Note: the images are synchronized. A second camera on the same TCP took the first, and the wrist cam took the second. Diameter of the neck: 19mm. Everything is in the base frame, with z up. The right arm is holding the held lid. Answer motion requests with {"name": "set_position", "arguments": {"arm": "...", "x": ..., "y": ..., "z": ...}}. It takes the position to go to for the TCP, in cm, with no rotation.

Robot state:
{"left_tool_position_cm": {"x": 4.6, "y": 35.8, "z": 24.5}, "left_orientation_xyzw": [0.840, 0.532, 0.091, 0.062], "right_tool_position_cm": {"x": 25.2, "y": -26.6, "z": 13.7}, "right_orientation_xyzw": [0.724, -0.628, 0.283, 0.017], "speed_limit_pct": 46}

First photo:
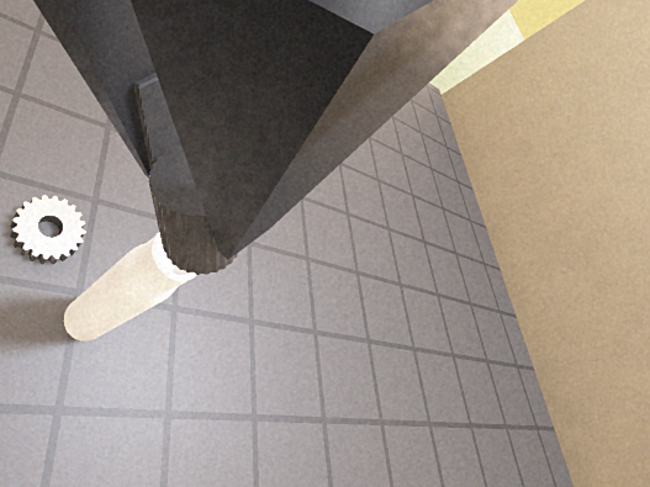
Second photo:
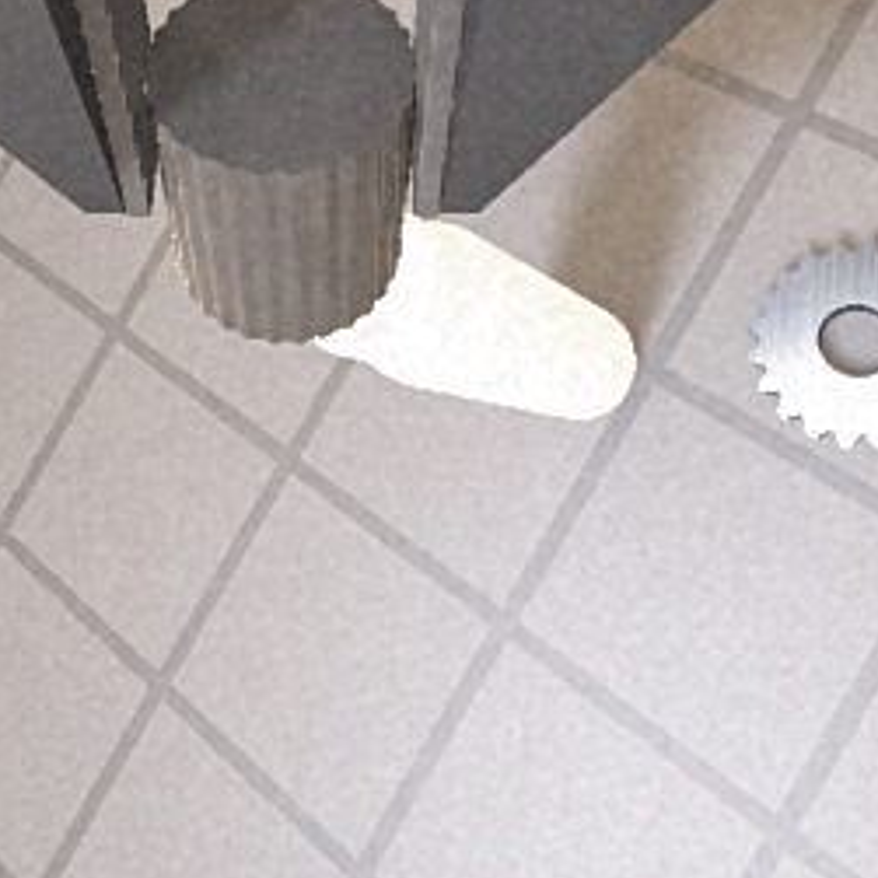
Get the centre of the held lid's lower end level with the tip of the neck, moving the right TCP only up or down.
{"name": "set_position", "arguments": {"arm": "right", "x": 25.2, "y": -26.6, "z": 12.1}}

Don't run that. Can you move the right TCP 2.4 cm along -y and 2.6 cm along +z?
{"name": "set_position", "arguments": {"arm": "right", "x": 25.2, "y": -29.0, "z": 16.3}}
